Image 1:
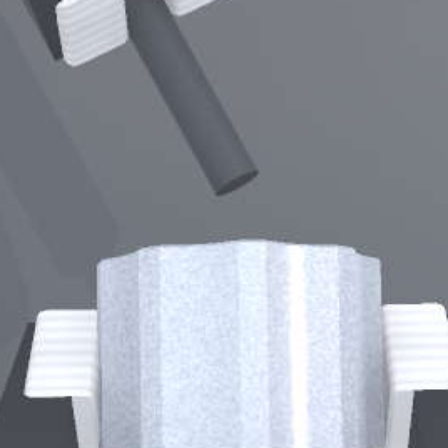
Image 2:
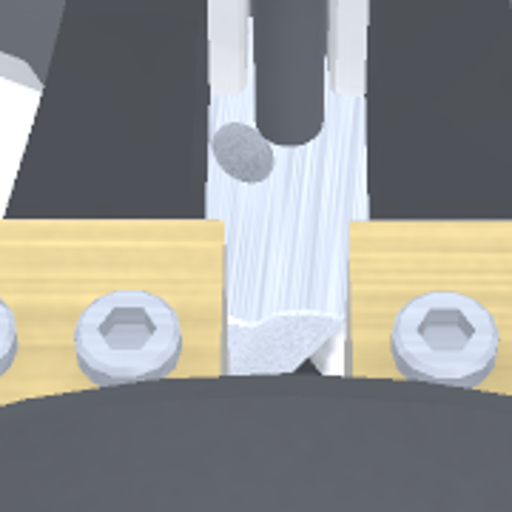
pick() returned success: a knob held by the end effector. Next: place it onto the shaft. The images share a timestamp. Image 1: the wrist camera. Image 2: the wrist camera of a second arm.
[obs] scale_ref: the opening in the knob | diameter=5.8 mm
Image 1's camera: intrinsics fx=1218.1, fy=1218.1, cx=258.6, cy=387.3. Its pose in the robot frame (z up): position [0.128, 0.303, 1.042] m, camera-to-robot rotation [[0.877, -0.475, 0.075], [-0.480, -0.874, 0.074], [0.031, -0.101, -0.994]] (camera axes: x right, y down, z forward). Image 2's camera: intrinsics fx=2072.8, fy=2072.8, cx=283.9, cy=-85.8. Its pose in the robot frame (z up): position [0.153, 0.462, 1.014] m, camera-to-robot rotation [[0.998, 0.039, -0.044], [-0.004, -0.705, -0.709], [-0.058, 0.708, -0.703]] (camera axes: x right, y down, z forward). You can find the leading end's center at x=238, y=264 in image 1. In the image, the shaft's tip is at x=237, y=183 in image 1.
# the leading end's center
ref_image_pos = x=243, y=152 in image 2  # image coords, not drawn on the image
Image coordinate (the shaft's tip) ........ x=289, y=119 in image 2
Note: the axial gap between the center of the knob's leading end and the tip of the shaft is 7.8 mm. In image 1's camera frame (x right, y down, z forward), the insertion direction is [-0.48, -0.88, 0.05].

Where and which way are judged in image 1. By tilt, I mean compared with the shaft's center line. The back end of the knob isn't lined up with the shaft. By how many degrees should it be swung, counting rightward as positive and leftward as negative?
+27.4°

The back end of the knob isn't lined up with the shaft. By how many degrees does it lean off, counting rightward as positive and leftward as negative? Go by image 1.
-27.4°

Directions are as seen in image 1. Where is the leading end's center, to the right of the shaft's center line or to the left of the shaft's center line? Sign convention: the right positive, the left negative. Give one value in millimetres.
-4.3

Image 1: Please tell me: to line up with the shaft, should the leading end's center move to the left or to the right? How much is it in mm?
4.3 mm right

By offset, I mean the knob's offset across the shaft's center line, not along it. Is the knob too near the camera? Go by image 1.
No

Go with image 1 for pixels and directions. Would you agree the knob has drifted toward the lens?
No

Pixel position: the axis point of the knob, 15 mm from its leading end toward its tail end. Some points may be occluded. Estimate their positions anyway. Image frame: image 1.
x=241, y=397

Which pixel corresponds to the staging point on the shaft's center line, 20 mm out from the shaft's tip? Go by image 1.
x=323, y=339

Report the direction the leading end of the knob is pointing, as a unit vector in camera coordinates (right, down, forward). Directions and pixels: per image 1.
[-0.02, -1.00, 0.06]

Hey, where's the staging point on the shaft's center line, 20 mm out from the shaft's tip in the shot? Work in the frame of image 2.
x=290, y=262

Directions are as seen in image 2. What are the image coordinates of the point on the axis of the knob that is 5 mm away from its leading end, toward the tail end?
x=217, y=181

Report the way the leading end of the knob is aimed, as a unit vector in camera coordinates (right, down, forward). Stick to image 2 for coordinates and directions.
[0.45, -0.58, -0.68]

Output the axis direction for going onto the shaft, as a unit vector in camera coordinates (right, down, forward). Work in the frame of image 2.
[-0.01, -0.69, -0.72]

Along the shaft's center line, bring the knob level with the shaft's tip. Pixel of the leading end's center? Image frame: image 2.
x=241, y=93

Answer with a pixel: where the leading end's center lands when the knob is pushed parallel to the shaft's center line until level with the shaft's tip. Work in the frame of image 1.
x=205, y=204
